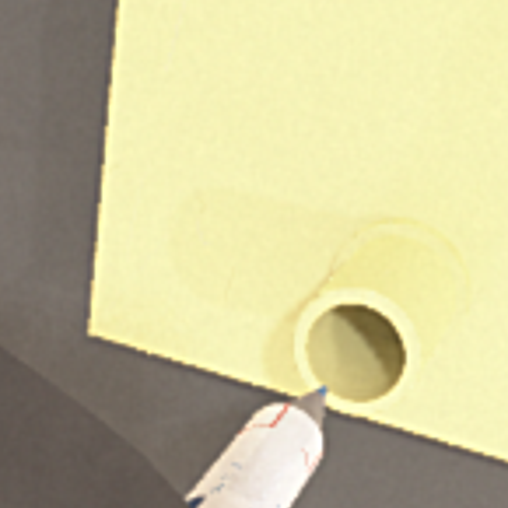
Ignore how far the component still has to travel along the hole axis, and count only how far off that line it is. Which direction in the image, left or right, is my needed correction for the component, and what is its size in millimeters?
Left, 1.5 mm

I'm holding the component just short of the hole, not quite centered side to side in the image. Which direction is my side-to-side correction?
Leftward.

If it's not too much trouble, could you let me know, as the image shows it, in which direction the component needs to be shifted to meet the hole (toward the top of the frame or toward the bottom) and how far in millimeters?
Toward the bottom of the frame, 3.2 mm

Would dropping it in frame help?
Yes
